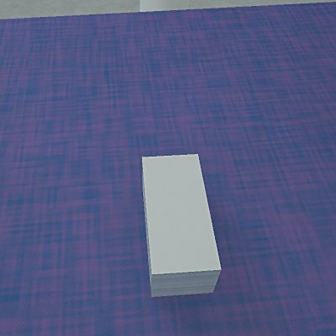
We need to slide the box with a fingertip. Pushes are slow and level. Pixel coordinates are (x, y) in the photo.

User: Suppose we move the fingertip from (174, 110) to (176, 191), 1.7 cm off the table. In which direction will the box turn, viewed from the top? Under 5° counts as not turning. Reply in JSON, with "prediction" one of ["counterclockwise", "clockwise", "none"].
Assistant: {"prediction": "none"}
